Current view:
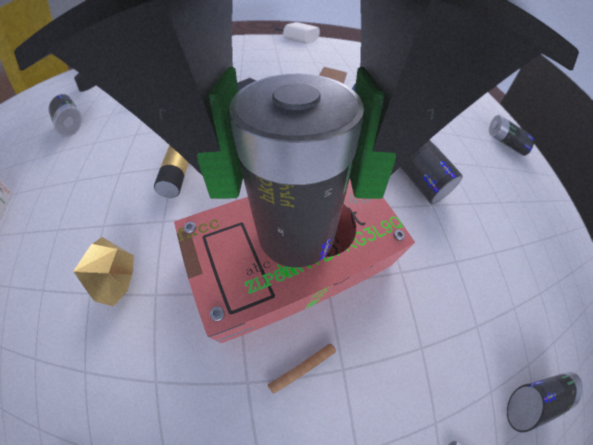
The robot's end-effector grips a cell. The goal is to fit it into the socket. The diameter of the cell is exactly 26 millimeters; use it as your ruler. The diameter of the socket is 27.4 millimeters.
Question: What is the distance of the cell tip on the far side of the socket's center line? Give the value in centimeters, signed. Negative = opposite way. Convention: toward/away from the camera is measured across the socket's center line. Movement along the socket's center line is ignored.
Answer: -0.8

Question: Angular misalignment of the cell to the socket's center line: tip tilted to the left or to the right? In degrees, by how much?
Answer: Right, 5.7 degrees
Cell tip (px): (296, 232)
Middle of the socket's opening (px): (320, 223)
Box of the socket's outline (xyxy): [283, 193, 356, 257]
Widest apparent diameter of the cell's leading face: 76 px
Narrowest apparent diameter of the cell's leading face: 65 px
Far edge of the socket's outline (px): (327, 195)
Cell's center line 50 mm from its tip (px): (296, 98)
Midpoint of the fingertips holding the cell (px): (296, 175)
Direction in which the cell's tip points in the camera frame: [0.00, 0.54, 0.84]
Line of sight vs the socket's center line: 33.9 degrees
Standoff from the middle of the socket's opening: 0.3 cm
